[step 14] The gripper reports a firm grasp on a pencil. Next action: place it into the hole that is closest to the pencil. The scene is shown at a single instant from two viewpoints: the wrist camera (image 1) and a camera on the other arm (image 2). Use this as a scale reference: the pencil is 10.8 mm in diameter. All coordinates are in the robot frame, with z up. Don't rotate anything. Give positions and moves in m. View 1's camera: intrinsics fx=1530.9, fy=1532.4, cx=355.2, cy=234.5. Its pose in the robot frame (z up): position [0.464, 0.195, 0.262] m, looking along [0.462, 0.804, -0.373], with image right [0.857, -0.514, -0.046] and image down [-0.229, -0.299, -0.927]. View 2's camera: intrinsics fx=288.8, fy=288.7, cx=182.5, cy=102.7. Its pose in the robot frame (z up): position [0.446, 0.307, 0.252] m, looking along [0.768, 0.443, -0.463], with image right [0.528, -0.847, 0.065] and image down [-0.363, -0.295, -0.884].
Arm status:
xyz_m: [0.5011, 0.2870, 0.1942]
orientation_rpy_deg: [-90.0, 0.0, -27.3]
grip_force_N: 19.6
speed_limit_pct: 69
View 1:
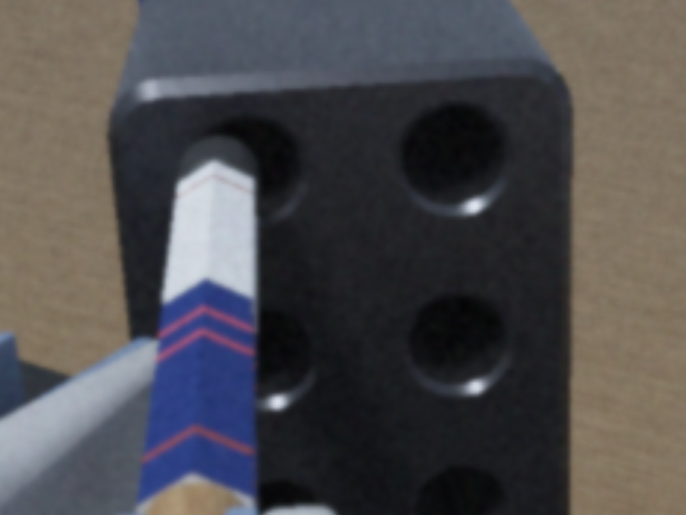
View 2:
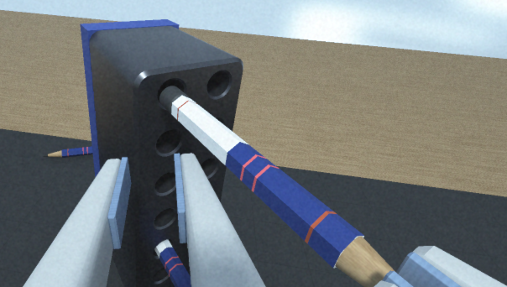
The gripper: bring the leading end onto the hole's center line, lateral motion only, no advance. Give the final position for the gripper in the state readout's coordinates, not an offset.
[0.5046, 0.2852, 0.1925]
